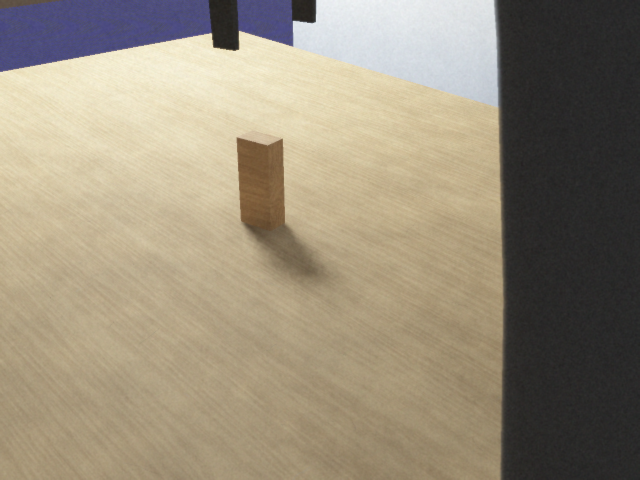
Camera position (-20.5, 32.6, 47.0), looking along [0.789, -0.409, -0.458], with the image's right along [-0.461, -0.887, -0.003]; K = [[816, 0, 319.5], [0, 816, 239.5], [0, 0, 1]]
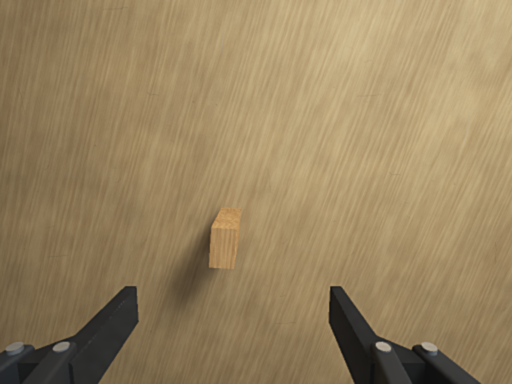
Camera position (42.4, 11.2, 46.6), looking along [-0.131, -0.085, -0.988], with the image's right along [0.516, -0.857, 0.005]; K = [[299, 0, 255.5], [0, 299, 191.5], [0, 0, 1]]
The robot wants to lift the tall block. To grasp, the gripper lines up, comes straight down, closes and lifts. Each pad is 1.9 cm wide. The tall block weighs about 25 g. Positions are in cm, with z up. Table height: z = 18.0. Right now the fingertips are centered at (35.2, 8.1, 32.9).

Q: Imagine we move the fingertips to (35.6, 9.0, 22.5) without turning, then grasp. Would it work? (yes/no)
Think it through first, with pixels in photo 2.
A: Open fingertips: (178, 228) and (291, 229)
Their height above the table: 4.5 cm
Way in: clear.
The fingers overlap it by 2.8 cm from their tips.
Width at the pads: 2.2 cm
Once gripped, the pads press on it head-on.
Weight: about 25 g
Center of mass: (227, 234), 0.9 cm horizontally from the middle of where it's gripped
The pads can hold that.
Answer: yes
